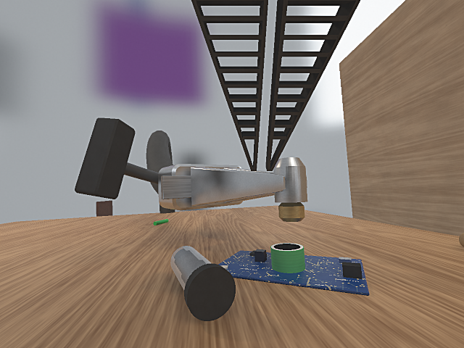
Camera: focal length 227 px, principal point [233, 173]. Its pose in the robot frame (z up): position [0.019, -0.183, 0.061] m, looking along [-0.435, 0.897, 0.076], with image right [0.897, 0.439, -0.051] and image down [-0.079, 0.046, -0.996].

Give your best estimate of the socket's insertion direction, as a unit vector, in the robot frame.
[0.00, 0.00, -1.00]
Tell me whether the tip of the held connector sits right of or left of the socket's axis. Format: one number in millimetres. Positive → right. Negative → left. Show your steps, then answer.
Bottom at [291, 220], socket at [286, 246]
Gap along the axis ≈ 19.3 mm
Pushed straight in, it lands at [293, 247]
Its miss has a component of 6.8 px right
Scale that way ≈ 1.38 px/mm
Offset = 6.8 / 1.38 = 4.9 mm
So: 4.9
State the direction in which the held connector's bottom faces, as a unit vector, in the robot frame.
[-0.01, -0.03, -1.00]
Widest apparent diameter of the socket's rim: 27 px
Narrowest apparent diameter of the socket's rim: 7 px
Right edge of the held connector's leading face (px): [301, 220]
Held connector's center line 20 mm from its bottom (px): [290, 194]
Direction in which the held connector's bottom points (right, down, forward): [0.03, 1.00, -0.09]
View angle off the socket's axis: 76 deg
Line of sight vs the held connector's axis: 84 deg
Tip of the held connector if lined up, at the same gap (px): [285, 220]
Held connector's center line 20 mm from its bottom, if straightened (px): [290, 194]
